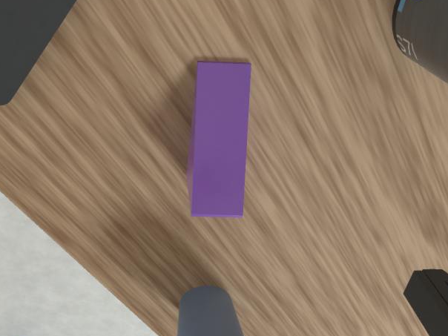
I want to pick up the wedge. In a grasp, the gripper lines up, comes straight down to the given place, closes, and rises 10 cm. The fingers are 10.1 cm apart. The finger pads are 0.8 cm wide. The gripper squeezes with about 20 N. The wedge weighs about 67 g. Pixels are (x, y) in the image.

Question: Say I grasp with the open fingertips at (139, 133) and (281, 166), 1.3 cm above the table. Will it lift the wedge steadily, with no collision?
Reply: Yes.
